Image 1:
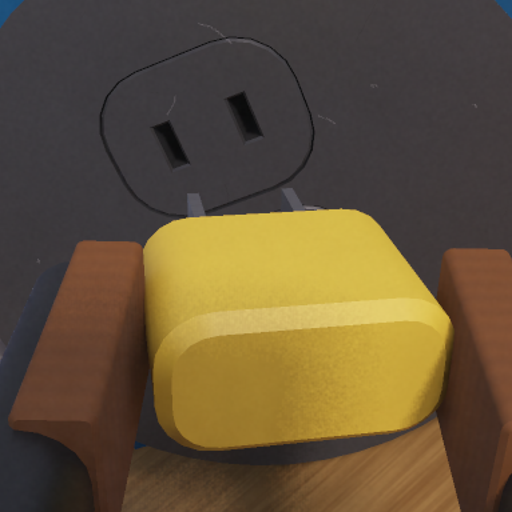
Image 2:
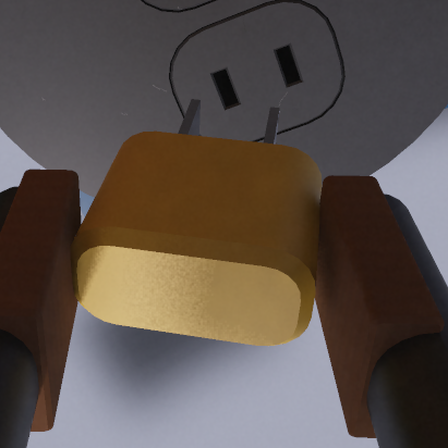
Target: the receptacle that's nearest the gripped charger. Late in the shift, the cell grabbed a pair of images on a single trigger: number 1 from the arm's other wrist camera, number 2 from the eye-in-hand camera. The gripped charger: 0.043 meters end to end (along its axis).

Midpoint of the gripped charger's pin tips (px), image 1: (239, 211)
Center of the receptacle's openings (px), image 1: (207, 132)
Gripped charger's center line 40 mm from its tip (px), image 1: (304, 367)
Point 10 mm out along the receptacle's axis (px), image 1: (202, 158)
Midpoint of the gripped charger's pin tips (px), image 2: (234, 119)
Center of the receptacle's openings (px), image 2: (256, 77)
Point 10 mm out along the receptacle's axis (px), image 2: (261, 97)
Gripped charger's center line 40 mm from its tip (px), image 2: (190, 279)
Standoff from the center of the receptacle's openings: 23.8 mm
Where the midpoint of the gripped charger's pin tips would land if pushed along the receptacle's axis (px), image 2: (226, 67)
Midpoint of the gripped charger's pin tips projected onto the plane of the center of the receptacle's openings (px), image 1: (244, 144)
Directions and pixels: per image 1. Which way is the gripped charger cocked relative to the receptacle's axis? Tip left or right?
Left
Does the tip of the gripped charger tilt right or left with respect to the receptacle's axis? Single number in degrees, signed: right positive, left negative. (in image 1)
-10.0
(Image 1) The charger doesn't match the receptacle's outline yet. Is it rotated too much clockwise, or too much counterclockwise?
It's rotated too much clockwise.
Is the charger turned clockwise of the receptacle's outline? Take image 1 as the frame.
Yes.
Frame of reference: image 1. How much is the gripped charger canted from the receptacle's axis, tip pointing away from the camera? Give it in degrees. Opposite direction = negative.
5.6
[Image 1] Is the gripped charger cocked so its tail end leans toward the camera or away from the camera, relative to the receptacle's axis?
Toward
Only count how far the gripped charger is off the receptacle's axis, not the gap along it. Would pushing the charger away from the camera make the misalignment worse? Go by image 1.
Yes
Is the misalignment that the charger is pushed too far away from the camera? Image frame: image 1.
Yes
